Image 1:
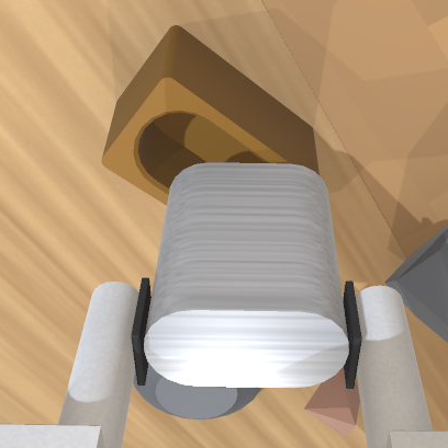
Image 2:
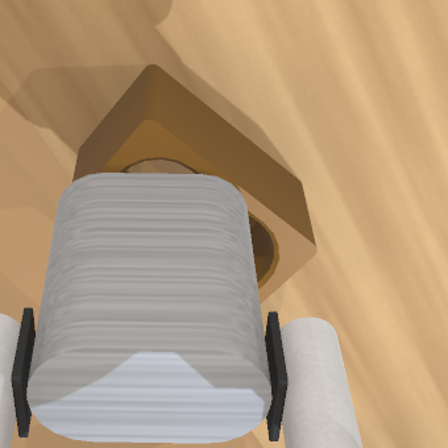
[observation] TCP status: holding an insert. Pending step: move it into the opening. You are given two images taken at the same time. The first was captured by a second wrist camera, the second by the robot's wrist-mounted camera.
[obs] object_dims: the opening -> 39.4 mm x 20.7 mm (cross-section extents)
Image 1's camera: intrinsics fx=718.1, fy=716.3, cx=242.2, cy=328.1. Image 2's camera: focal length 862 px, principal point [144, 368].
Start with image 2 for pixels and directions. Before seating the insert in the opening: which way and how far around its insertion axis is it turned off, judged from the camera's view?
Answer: counterclockwise 38.2°
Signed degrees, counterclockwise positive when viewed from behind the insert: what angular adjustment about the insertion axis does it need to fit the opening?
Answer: -38.2
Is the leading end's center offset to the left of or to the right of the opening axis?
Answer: Left
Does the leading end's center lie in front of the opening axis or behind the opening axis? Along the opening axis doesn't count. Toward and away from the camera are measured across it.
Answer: In front
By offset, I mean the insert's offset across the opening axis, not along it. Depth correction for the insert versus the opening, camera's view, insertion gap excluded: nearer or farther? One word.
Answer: farther
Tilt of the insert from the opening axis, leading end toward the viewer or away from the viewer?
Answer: Toward
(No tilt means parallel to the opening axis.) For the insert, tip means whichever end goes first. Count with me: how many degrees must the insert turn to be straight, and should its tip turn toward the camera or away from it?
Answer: 2.2 degrees, away from the camera.
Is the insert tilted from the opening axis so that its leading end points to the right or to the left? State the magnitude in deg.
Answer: 0.8° left
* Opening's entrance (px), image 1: [213, 175]
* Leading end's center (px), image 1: [248, 200]
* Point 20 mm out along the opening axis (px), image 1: [210, 225]
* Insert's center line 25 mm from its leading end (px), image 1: [247, 262]
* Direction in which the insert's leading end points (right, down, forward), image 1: [0.01, -0.68, 0.74]
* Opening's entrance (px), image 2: [192, 233]
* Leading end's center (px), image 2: [152, 217]
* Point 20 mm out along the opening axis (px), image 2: [194, 287]
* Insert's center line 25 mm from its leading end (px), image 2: [150, 292]
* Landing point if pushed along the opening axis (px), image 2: [152, 210]
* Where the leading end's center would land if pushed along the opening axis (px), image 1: [248, 193]
